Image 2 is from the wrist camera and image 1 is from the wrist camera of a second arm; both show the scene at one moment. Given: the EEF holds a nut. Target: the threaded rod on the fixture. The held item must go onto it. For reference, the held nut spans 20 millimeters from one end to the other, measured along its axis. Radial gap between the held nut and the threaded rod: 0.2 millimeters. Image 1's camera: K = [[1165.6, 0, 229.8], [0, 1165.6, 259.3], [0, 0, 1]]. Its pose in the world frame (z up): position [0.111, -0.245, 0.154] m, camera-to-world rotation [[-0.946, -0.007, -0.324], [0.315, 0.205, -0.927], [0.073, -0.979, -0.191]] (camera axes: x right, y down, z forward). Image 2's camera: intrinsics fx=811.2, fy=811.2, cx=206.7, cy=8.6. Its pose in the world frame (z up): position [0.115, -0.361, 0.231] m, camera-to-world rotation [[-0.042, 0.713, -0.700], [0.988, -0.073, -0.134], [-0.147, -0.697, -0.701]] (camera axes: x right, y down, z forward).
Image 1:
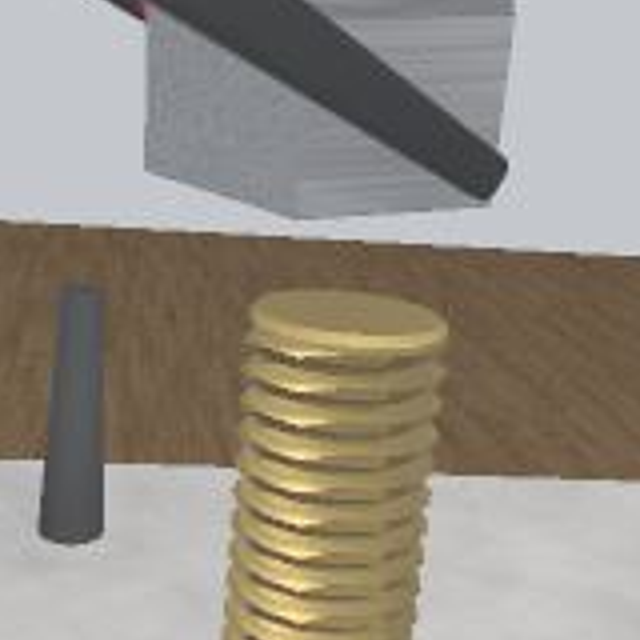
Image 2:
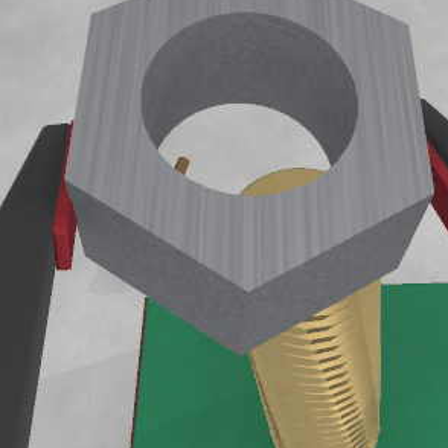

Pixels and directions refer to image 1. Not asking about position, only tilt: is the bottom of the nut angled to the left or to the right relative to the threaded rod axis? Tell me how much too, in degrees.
Right, 0.8°
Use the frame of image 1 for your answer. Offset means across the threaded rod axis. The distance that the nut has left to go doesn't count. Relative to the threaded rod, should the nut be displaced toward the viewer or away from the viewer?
Toward the viewer
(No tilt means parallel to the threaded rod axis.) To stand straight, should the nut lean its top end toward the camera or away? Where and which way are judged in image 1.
away
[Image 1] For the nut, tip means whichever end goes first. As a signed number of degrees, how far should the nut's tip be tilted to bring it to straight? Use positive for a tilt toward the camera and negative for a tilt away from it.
+10.4°
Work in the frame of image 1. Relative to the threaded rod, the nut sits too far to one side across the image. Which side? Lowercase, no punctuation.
left
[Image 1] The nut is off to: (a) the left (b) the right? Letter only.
a
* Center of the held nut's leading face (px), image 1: (326, 162)
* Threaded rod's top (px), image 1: (348, 311)
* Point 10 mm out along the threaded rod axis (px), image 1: (356, 226)
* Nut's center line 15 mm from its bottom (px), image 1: (335, 35)
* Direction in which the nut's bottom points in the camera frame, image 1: [-0.04, 0.93, 0.36]
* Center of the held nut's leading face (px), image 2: (241, 181)
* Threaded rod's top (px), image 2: (298, 232)
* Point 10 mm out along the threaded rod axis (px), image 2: (293, 195)
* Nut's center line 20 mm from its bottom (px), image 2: (248, 98)
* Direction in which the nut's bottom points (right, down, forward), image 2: [-0.01, 0.64, 0.77]
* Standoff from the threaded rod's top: 16.6 mm
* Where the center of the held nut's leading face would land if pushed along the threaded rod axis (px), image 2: (255, 243)
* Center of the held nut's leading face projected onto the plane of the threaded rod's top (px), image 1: (314, 298)
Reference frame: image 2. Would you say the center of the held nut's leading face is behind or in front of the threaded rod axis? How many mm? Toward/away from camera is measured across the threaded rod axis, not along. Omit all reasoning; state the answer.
In front, 0.8 mm
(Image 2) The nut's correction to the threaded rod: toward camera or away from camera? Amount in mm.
Away from camera, 0.8 mm.
